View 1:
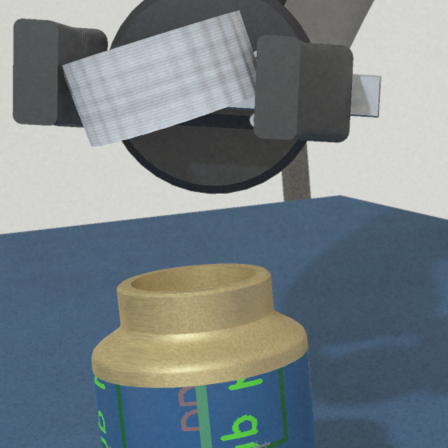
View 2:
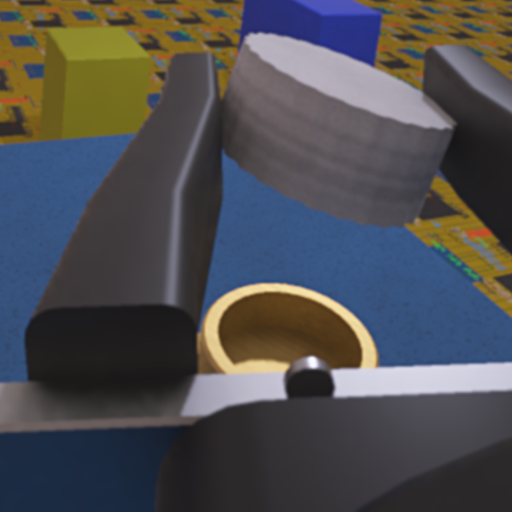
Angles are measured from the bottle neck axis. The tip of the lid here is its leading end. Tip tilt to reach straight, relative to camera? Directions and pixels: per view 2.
7° away from the camera.

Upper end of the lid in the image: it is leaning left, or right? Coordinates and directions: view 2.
right

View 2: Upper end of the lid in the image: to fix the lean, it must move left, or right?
left
